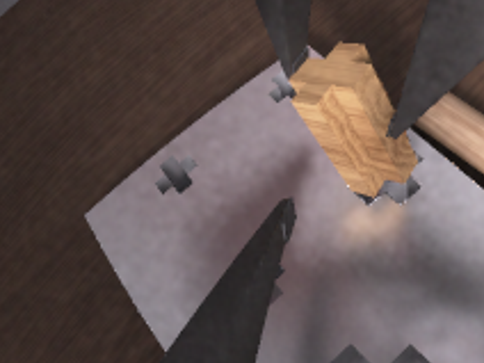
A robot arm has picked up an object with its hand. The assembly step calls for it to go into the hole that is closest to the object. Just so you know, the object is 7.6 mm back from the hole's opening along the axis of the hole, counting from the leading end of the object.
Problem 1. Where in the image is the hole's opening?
[385, 172]
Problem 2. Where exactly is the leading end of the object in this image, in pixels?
[381, 165]
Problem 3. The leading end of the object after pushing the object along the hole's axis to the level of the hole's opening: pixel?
[382, 173]
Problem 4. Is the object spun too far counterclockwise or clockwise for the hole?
Counterclockwise
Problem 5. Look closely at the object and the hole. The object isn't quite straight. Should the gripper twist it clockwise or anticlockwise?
clockwise
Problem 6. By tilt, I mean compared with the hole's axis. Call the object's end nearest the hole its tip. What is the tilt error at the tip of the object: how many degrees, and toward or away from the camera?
11.5° toward the camera
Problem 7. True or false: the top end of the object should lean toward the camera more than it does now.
True
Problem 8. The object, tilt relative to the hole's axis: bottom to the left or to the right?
right
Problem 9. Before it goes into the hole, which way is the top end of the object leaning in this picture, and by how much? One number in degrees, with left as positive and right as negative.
14.8°
